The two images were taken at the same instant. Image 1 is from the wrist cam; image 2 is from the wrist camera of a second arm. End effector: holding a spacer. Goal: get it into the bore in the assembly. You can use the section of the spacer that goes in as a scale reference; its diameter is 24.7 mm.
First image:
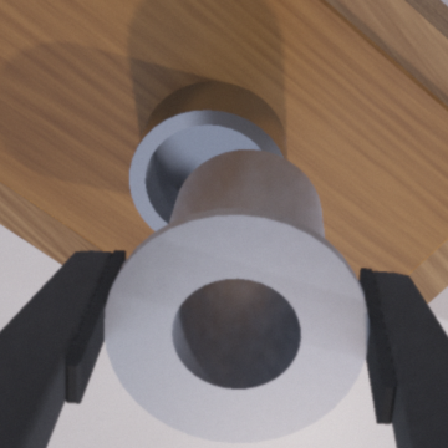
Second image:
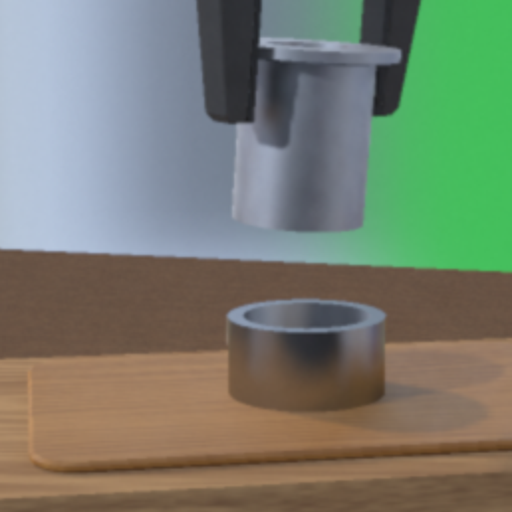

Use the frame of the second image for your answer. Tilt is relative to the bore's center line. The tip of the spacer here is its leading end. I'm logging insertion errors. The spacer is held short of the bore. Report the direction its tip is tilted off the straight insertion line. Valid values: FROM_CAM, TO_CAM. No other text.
FROM_CAM
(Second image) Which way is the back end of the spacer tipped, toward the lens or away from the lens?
Toward the lens
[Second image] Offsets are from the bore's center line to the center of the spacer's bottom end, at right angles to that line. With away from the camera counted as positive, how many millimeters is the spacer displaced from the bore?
-9.1 mm
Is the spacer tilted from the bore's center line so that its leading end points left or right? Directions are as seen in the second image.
left
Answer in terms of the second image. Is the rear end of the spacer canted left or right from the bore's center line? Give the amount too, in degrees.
right, 4 degrees
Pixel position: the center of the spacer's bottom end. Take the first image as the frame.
(248, 217)
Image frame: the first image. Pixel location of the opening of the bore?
(209, 183)
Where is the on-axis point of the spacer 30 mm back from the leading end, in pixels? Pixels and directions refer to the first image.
(237, 322)
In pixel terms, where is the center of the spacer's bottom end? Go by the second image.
(297, 219)
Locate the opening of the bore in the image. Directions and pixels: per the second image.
(306, 315)
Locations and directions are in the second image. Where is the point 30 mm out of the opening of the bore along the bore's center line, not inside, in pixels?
(306, 163)
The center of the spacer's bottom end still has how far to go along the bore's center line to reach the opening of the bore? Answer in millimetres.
20.3 mm
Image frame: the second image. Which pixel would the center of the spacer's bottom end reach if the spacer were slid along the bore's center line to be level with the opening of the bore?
(297, 324)
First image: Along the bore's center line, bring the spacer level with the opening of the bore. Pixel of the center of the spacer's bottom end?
(251, 163)
